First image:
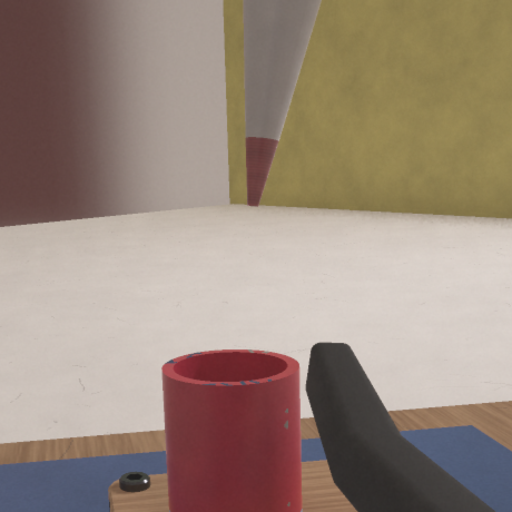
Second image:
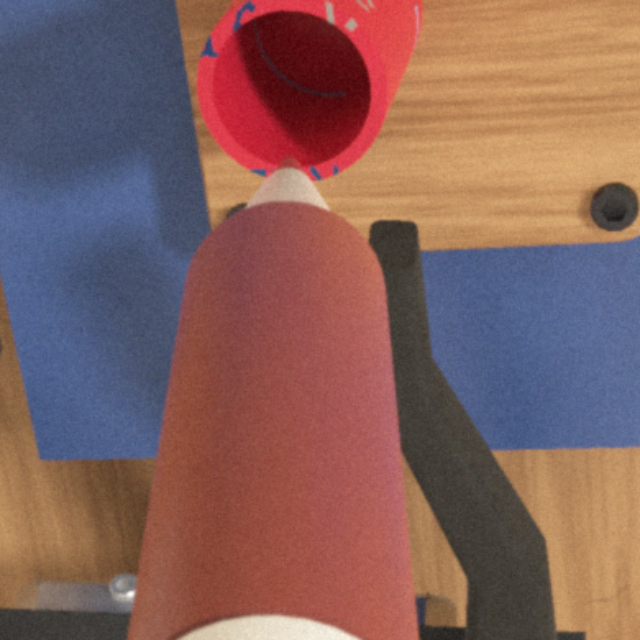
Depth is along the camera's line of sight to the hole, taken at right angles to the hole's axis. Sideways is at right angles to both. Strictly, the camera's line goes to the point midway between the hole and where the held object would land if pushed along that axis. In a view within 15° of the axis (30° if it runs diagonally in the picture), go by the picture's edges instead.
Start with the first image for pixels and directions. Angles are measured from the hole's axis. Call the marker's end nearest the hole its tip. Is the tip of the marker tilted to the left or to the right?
The tip is tilted to the left.

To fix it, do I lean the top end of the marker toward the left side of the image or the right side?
Left side

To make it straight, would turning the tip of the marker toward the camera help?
No

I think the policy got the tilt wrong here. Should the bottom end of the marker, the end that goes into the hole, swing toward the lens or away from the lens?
away

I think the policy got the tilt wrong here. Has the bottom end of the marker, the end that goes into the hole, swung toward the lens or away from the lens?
toward

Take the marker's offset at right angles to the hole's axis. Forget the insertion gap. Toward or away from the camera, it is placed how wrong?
Too far away from the camera

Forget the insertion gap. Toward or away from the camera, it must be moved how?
Toward the camera

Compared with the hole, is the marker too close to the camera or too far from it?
Too far

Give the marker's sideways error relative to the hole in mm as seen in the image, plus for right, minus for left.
+4.6 mm

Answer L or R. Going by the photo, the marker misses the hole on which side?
R

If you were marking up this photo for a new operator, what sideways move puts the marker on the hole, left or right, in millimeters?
Left, 4.6 mm
